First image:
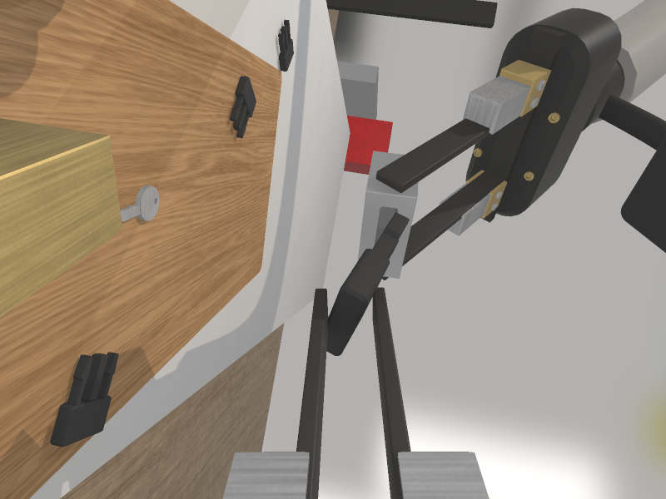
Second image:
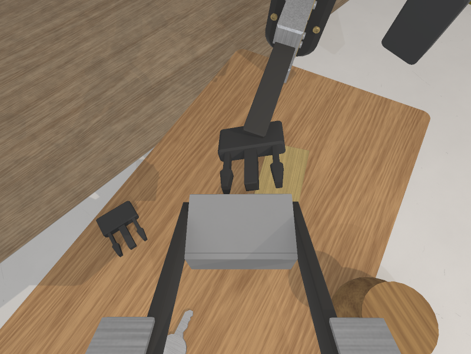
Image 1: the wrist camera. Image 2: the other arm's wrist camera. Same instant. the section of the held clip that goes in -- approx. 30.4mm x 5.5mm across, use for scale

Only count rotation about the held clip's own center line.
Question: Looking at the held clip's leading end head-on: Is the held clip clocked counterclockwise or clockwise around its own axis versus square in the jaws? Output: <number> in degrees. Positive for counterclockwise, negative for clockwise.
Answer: 17

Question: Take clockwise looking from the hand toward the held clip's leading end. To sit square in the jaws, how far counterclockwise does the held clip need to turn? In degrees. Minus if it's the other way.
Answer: 17

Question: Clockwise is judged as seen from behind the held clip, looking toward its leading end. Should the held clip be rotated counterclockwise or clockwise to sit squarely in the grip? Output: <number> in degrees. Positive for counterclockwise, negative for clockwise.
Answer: 17

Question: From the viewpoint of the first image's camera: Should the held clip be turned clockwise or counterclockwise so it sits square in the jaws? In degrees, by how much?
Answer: counterclockwise, 17 deg
